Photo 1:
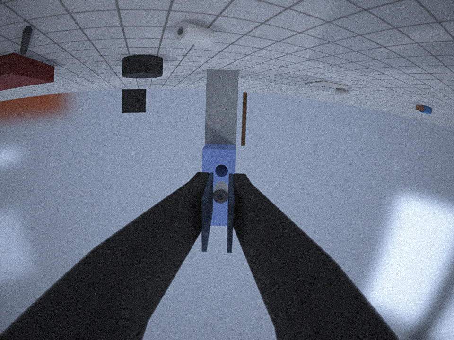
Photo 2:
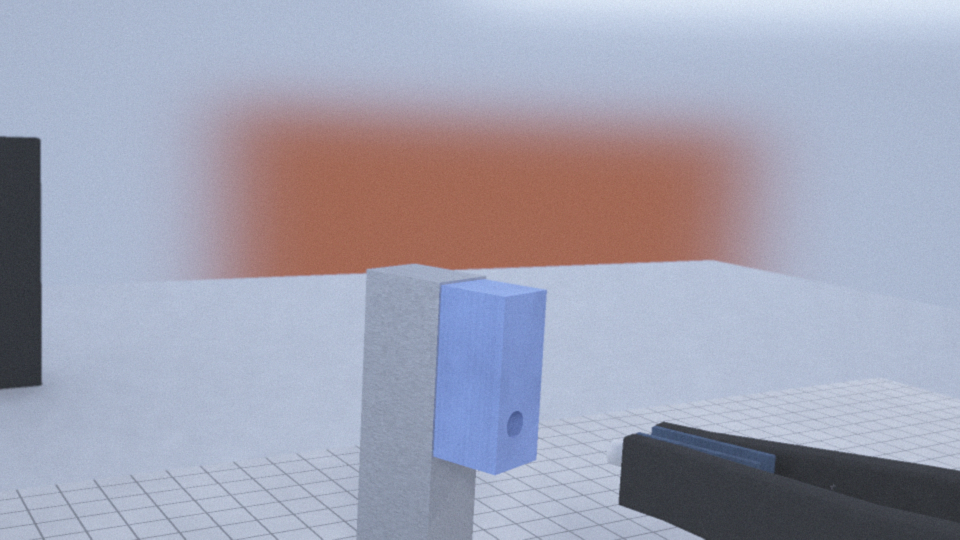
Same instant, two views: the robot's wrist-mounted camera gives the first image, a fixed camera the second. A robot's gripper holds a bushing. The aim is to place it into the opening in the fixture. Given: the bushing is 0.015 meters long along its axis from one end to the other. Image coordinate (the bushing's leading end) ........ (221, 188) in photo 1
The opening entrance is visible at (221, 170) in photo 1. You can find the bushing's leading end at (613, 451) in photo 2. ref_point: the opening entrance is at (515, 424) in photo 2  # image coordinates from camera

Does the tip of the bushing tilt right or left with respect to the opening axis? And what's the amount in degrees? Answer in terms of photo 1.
0.0°

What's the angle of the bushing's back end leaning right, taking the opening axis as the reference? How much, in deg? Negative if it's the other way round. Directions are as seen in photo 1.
0.0

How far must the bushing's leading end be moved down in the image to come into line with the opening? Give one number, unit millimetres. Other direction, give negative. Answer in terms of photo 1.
-0.1

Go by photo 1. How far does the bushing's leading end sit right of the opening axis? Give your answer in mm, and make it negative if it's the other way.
1.1

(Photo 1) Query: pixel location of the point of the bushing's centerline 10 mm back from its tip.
(220, 193)

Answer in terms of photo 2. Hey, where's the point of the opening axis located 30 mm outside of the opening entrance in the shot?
(584, 443)

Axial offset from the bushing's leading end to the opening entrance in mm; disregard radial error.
42.5 mm

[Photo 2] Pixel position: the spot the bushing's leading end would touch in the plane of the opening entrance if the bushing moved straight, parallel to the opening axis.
(513, 424)

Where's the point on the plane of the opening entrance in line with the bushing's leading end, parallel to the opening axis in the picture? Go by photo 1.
(222, 170)
